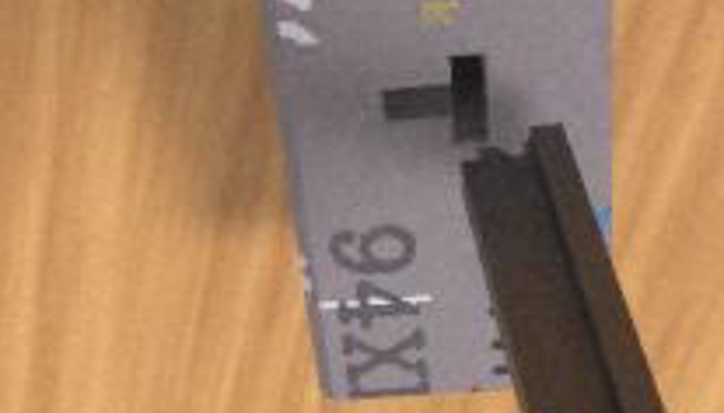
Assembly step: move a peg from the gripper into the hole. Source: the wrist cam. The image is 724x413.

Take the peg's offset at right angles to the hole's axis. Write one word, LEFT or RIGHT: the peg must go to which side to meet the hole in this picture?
LEFT
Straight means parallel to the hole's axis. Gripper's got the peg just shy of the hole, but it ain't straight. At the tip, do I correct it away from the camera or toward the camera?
Toward
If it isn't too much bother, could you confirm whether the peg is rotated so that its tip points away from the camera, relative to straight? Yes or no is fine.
Yes
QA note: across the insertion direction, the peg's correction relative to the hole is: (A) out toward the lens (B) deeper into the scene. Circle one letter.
A
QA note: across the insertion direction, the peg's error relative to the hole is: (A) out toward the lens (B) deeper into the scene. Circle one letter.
B
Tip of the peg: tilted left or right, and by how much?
Left by 6°
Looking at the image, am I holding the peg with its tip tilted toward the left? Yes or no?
Yes
